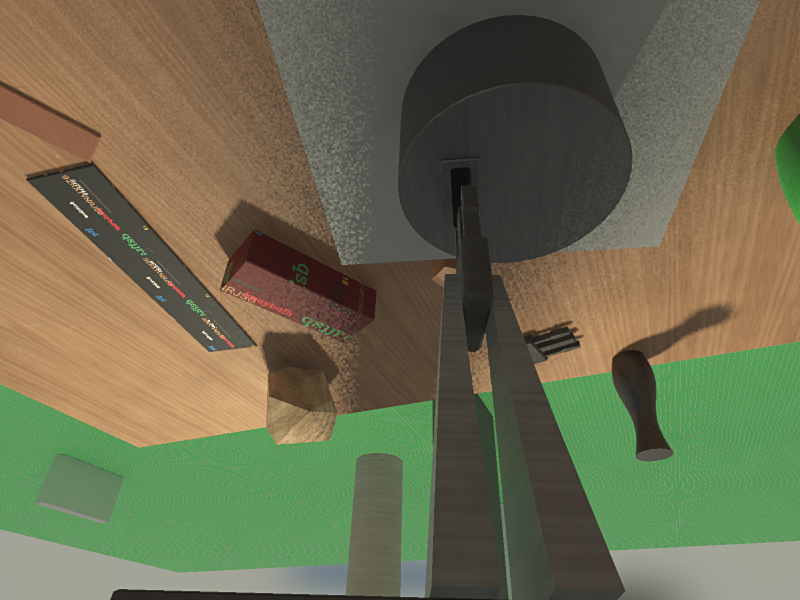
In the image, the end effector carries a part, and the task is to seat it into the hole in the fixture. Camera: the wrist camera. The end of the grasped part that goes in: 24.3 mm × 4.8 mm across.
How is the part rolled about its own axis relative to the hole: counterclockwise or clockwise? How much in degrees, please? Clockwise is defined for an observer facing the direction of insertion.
clockwise, 7°

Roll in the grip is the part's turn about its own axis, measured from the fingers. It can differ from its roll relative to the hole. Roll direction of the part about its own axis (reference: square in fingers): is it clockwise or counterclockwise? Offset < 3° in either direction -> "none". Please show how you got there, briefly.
Across its leading end, its midline runs from [457, 211] to [472, 211]
Square in the fingers, that would run from [457, 211] to [472, 211]
So it's rolled about 0°
Answer: none

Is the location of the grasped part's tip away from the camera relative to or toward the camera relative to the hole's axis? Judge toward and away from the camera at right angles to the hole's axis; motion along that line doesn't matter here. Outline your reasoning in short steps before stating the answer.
Leading end at [465, 211], hole at [461, 199]
Gap along the axis ≈ 2.3 mm
Pushed straight in, it lands at [464, 206]
Its miss has a component of 7.2 px away from the camera
Scale that way ≈ 2.28 px/mm
Offset = 7.2 / 2.28 = 3.2 mm
Answer: away
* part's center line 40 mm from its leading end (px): [472, 311]
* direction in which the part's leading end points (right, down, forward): [0.03, -0.80, 0.60]
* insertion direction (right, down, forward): [0.03, -0.80, 0.60]
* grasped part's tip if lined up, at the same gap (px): [462, 204]
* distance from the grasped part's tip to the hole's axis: 3.3 mm
